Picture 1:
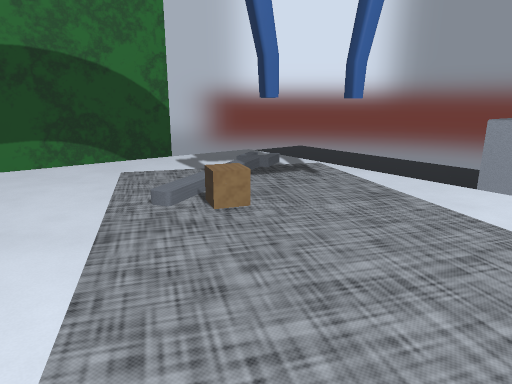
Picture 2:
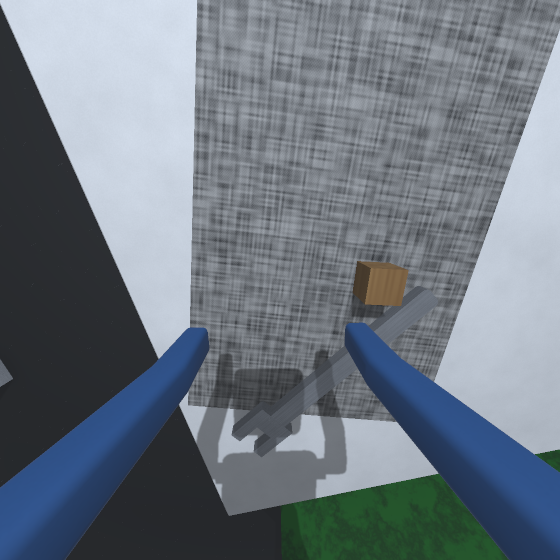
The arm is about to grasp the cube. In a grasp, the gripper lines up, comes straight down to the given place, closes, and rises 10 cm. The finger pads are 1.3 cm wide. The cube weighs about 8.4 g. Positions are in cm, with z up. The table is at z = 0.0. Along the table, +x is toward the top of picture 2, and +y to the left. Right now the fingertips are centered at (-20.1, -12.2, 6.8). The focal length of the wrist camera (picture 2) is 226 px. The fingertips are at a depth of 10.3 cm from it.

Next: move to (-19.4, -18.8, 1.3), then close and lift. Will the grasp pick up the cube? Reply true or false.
true

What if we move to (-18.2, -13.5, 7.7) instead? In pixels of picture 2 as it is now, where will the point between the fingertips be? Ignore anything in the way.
(310, 305)

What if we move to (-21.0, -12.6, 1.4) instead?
(282, 309)

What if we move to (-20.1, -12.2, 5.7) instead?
(276, 326)

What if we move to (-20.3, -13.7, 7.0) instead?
(310, 344)

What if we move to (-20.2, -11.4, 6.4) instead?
(260, 335)

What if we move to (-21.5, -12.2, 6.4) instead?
(277, 360)

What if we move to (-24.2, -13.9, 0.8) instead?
(298, 345)

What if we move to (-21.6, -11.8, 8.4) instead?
(268, 390)
